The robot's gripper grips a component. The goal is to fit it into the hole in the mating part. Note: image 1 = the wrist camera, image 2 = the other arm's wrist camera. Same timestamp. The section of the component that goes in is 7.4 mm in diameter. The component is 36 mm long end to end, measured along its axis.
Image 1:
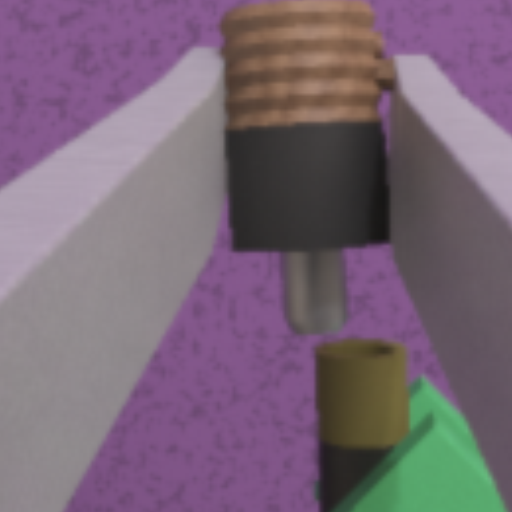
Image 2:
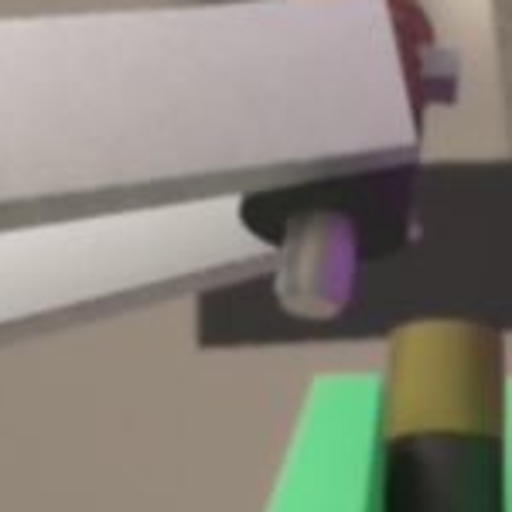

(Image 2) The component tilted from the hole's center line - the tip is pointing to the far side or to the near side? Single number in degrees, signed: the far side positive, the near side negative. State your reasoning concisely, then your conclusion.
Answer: Tip at (309, 307)
10 mm back along its center line: (324, 219)
If it were straight, that would be at (316, 217)
The difference has a component of 1.1 px to the far side
At about 3.86 px/mm, that's 1.1 / 3.86 = 0.3 mm
Its tail end leans asin(0.3 / 10) = 2° that way, so its tip points to the near side
Final answer: -2
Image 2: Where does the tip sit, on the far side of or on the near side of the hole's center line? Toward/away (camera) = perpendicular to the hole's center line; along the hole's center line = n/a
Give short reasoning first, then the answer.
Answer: Image 2: tip at (309, 307), hole at (446, 340)
Image 1: tip at (317, 331), hole at (360, 348)
Let g be the gap along the axis, d the offset away from image 2's camera, and s the offset to the right in image 2
s ≈ -13.7 mm
In image 2 it looks 3.2 mm out along the axis: 0.95 g - 0.32 d - 0.02 s = 3.2
In image 1 it looks -4.7 mm across the axis (right is positive): -1.0 d - 0.08 s = -4.7
Solving: g = 5.0 mm, d = 5.8 mm
Final answer: Far side
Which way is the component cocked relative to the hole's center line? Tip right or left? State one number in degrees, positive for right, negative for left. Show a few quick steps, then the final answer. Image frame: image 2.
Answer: Tip at (309, 307)
10 mm back along its center line: (324, 219)
If it were straight, that would be at (316, 217)
The difference has a component of 8.6 px right
At about 9.47 px/mm, that's 8.6 / 9.47 = 0.9 mm
Its tail end leans asin(0.9 / 10) = 5° that way, so its tip points left
Final answer: -5
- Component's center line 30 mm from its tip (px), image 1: (299, 62)
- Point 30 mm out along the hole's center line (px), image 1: (351, 101)
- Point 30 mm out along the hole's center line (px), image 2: (450, 74)
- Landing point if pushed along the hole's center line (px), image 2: (306, 354)
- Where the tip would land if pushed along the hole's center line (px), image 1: (318, 377)
